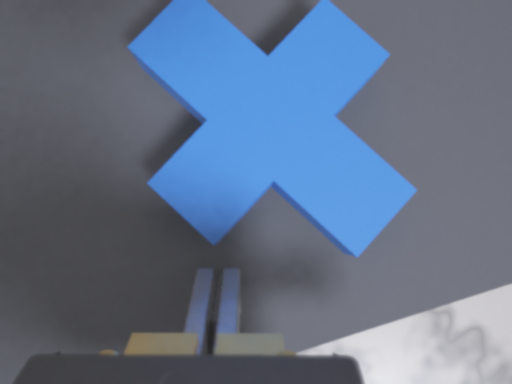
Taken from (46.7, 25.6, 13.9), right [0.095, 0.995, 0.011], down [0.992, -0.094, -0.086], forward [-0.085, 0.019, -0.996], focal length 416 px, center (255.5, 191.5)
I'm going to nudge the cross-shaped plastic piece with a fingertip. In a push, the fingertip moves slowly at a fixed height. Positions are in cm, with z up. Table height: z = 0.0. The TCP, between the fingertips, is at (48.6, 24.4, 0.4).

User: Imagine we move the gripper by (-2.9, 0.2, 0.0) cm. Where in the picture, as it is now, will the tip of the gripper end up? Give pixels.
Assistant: (216, 199)

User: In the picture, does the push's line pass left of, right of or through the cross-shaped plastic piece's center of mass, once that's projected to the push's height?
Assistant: Left of it

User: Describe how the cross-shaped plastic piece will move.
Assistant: It slides, and turns clockwise by about 15° (seen from above).
